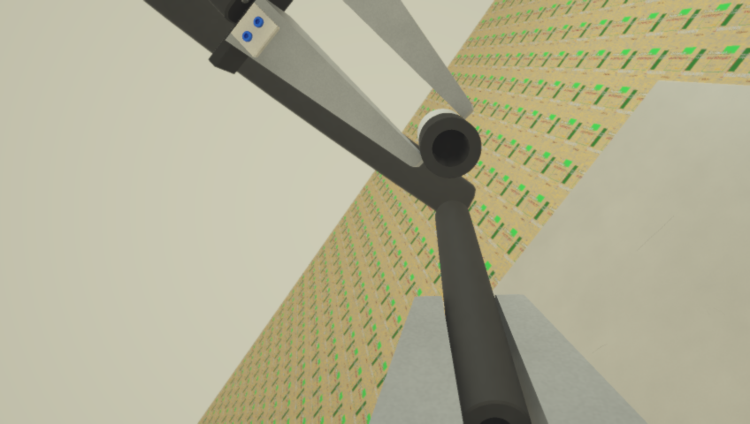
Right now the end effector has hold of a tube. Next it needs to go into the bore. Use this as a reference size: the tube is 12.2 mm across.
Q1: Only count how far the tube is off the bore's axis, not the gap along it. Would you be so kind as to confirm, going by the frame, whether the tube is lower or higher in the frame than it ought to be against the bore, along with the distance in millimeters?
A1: Lower, 21.7 mm

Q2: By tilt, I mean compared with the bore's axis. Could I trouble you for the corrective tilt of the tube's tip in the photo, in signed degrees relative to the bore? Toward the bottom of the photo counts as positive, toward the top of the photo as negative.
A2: +5°

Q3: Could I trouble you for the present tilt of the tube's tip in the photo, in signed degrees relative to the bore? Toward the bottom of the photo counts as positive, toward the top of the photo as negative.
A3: -5°
